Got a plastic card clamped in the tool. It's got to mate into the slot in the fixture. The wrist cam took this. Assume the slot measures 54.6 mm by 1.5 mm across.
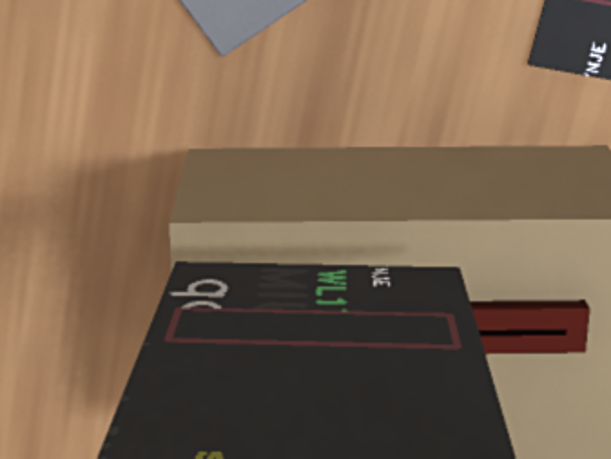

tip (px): (316, 266)
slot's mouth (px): (432, 333)
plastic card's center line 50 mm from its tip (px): (307, 437)
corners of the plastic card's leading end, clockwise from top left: (182, 261), (452, 266), (452, 270), (183, 265)
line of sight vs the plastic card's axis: 26°
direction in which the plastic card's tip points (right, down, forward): [0.04, -0.19, 0.98]
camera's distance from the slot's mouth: 19.0 cm
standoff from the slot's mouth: 5.4 mm
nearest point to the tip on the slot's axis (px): (437, 350)
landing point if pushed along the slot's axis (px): (315, 251)
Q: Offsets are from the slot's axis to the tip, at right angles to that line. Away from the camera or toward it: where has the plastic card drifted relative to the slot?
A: Toward it
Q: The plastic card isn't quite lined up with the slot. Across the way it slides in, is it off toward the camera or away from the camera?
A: toward
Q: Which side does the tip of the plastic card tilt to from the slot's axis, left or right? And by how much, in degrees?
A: right, 3°
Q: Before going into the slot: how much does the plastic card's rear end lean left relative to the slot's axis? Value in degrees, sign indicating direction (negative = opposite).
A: 3
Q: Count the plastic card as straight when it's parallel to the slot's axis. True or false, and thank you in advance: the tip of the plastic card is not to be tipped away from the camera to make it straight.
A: True
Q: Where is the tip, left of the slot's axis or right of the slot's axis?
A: left
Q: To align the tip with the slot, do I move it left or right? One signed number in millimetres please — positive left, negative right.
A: -20.0
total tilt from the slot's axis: 5°
